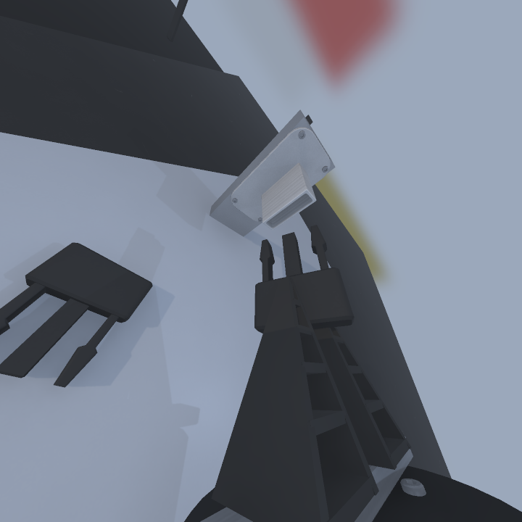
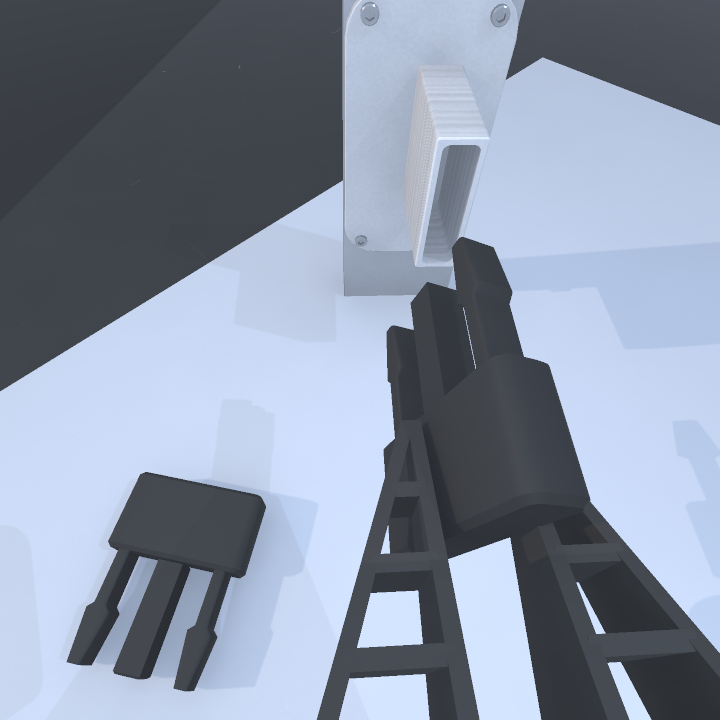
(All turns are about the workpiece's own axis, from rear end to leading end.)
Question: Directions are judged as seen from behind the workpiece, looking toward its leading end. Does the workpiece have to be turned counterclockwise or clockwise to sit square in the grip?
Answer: counterclockwise
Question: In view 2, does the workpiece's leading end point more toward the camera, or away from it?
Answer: away
